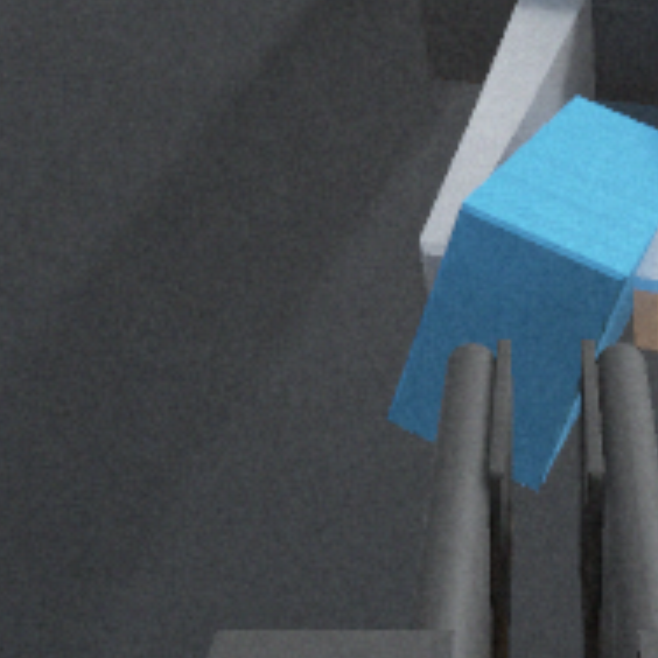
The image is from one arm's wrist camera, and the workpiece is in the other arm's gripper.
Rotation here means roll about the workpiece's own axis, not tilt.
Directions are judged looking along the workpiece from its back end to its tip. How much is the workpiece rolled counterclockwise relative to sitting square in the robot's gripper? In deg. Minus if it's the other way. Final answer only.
17
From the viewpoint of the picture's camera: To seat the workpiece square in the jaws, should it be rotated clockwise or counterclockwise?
counterclockwise
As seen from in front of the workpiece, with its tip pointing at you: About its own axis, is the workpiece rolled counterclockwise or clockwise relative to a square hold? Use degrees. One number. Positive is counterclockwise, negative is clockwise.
-17
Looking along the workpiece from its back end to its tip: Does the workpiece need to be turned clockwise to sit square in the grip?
yes
